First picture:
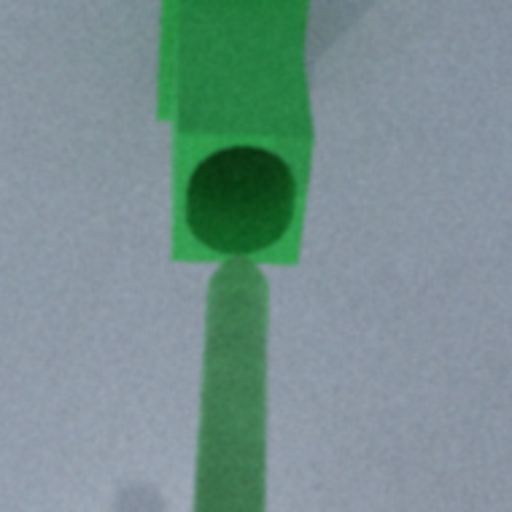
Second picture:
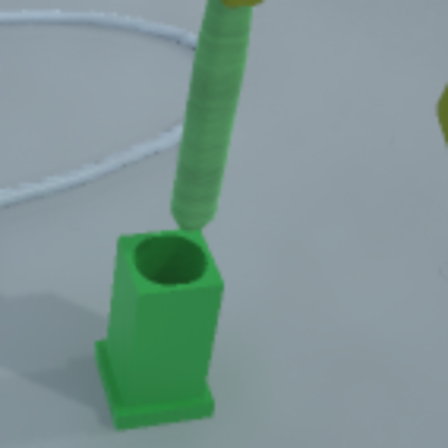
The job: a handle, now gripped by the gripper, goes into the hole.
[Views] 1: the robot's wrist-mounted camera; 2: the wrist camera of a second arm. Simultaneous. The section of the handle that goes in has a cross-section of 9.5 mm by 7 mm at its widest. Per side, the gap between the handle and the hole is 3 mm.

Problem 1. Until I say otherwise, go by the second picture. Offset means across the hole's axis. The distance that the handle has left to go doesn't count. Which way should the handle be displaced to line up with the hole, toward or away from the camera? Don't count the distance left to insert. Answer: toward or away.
toward
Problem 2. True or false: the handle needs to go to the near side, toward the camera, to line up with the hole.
True
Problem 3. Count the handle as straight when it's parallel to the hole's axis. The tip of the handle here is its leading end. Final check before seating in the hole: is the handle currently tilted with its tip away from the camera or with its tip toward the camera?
It is tilted with its tip 3° away from the camera.
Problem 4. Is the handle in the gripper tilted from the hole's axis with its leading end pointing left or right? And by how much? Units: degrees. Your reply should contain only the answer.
left, 1 degree
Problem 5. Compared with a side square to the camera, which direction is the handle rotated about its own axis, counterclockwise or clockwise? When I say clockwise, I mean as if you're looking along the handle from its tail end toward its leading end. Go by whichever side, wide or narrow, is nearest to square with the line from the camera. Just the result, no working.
counterclockwise
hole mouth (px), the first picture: (240, 201)
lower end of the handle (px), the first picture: (238, 276)
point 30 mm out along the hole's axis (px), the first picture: (249, 365)
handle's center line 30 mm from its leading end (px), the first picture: (231, 453)
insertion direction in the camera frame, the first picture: [0.03, -0.69, 0.72]
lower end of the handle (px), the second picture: (190, 223)
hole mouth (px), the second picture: (170, 259)
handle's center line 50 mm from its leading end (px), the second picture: (224, 33)
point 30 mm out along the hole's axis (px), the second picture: (186, 151)
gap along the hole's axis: 10.5 mm
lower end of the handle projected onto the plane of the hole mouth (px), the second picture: (185, 259)
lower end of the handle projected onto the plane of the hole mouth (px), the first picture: (235, 223)
